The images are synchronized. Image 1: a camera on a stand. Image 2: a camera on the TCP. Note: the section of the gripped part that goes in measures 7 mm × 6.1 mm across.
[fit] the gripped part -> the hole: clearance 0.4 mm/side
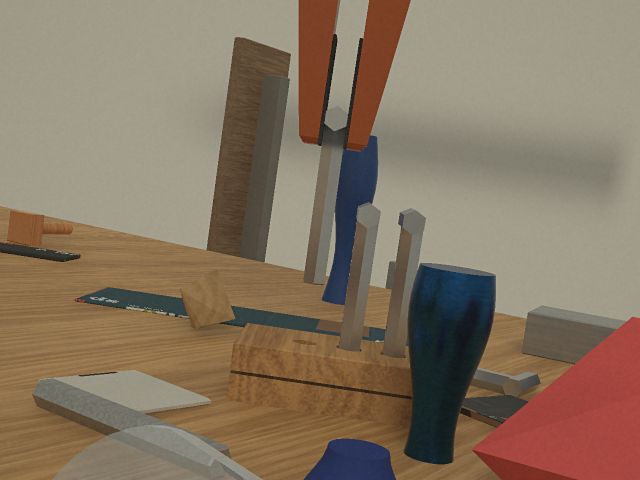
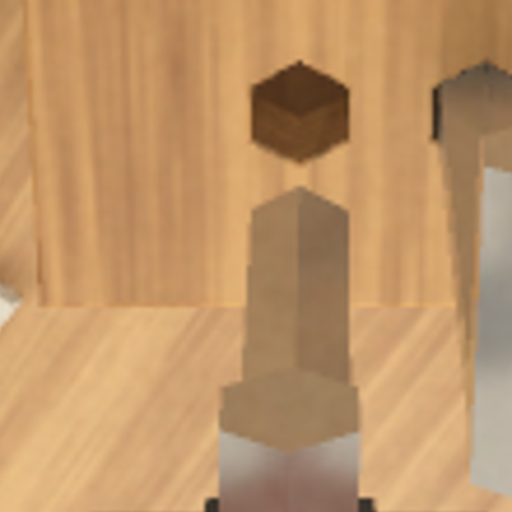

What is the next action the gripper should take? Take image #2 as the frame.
It's lined up and straight, so push it straight in.
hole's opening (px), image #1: (305,341)
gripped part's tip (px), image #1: (313,283)
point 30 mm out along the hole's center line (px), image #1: (320,238)
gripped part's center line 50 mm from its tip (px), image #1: (337,107)
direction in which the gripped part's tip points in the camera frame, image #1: [-0.14, 0.99, 0.08]
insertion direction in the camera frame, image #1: [-0.14, 0.99, 0.08]
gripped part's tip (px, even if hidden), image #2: (299,231)
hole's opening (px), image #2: (299,114)
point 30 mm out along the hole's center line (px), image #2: (298,337)
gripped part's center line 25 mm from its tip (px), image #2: (295,449)
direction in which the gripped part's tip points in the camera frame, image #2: [0.01, -0.50, 0.87]
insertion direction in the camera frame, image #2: [0.01, -0.50, 0.87]
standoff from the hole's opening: 17.0 mm
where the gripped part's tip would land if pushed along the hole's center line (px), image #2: (300,114)
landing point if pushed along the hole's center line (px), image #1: (305,341)

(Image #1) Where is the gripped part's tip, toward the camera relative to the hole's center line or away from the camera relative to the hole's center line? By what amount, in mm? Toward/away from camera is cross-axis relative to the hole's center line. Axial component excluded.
0.0 mm
